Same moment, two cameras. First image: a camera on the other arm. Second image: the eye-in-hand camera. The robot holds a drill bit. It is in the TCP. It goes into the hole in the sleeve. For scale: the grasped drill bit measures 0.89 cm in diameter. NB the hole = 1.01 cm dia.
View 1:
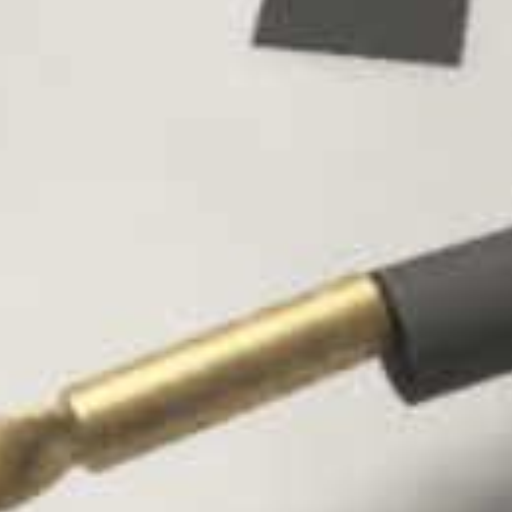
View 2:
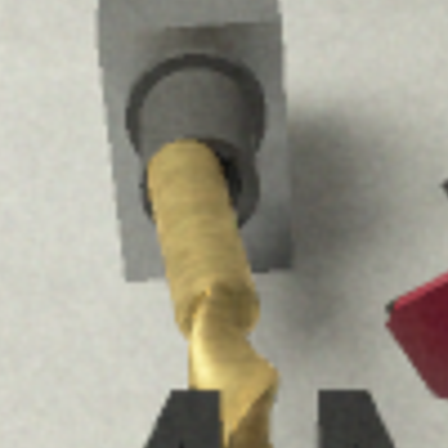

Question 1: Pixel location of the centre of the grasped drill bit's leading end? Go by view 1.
(379, 309)
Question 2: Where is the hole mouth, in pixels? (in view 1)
(389, 339)
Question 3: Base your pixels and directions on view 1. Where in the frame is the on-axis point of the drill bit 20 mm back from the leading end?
(198, 383)
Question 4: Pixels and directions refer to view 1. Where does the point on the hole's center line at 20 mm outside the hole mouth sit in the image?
(203, 399)
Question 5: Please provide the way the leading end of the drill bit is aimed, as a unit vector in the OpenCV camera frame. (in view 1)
[0.89, -0.37, 0.28]
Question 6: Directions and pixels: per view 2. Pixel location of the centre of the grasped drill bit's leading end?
(183, 171)
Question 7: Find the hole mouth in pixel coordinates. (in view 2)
(200, 190)
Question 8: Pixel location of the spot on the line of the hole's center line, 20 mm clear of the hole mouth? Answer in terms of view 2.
(204, 275)
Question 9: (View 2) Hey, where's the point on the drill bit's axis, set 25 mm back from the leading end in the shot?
(209, 276)
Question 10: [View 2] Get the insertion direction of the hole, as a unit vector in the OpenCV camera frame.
[-0.05, -0.58, 0.82]
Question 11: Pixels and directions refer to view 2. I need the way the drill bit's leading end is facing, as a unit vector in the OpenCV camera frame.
[-0.14, -0.56, 0.81]
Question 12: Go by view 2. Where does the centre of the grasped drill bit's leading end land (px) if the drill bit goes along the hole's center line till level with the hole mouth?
(183, 169)
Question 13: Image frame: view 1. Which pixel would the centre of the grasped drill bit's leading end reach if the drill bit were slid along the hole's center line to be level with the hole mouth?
(383, 307)
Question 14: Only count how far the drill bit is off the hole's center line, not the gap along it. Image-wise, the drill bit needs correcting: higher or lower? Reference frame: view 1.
Lower
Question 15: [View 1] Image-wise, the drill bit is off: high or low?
High
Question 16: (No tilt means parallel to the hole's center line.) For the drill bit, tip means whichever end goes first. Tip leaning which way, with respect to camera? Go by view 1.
Away from the camera.
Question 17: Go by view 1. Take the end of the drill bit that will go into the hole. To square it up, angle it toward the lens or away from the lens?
Toward the lens
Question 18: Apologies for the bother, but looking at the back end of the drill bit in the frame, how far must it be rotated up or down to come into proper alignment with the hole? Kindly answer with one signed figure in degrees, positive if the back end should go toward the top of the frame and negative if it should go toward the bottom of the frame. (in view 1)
+4°
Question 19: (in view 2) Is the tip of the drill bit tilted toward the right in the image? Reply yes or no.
no
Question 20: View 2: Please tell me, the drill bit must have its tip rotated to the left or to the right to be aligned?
To the right.
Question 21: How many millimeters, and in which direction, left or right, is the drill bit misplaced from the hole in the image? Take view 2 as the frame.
1.9 mm, left
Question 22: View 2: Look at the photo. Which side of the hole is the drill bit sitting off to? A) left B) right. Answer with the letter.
A
